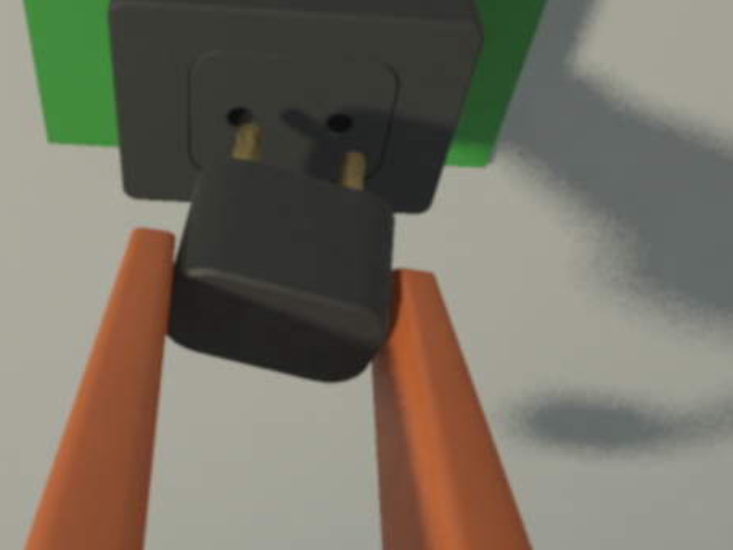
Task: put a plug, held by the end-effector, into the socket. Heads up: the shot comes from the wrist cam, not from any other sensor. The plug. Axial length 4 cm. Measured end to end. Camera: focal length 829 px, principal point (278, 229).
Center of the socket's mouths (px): (290, 121)
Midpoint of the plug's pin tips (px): (302, 144)
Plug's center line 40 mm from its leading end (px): (270, 331)
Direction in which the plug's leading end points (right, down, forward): [0.14, -0.76, 0.63]
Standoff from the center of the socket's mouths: 10.2 mm
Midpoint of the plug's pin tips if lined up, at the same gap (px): (290, 158)
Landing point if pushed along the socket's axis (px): (301, 107)

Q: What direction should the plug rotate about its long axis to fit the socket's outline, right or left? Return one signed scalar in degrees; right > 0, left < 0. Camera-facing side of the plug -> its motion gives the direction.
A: -9

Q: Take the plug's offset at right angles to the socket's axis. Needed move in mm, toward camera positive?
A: -3.4 mm

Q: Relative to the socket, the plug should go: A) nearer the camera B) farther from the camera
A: B

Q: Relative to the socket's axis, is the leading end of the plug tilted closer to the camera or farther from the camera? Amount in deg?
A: Closer, 2°

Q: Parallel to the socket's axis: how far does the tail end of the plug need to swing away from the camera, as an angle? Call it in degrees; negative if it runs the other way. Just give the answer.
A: -2

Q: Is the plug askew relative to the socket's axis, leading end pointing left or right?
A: Right

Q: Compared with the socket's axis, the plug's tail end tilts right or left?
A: Left
